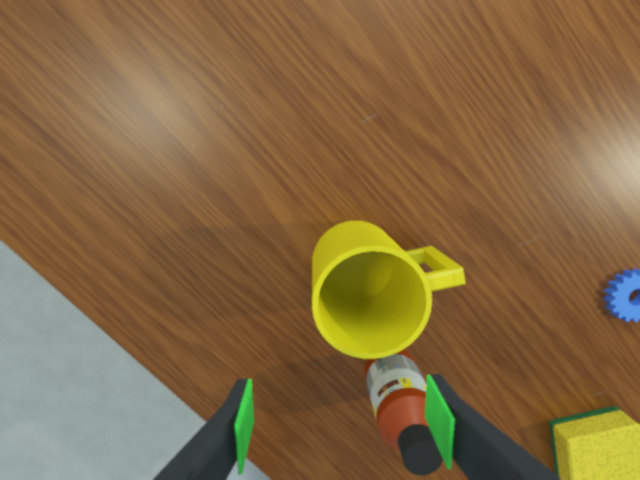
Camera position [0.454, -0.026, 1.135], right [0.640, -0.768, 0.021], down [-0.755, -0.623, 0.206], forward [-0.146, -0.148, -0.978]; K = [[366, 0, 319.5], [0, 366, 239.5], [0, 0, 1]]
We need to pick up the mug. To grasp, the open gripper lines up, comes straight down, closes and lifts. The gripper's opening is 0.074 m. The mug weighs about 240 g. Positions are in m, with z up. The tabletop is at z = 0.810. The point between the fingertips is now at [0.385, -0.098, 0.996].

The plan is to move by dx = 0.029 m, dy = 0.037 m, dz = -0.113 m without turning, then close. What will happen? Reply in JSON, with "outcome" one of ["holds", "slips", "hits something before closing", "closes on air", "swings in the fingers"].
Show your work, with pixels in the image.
Open fingertips: [262, 239] and [367, 238]
Their height above the table: 0.073 m
Way in: a finger hits the mug at [375, 251].
Answer: {"outcome": "hits something before closing"}
